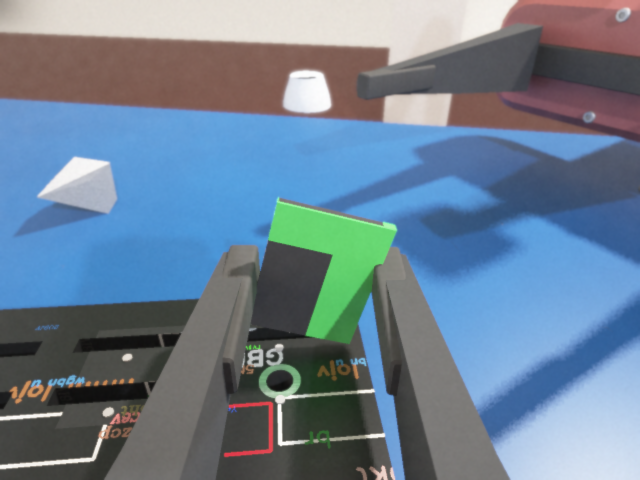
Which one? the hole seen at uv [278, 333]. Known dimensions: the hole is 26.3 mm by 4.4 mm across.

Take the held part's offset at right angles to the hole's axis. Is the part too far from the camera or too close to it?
Too close to the camera, by 5 mm.
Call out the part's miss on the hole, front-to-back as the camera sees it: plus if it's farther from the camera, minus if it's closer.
-5 mm
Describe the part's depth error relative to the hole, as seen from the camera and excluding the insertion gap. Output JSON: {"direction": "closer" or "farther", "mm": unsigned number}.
{"direction": "closer", "mm": 5}
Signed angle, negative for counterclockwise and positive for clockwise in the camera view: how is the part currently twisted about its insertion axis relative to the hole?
6°
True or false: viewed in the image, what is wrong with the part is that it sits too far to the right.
True
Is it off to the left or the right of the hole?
right
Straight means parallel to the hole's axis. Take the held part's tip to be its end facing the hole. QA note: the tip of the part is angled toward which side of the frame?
Left
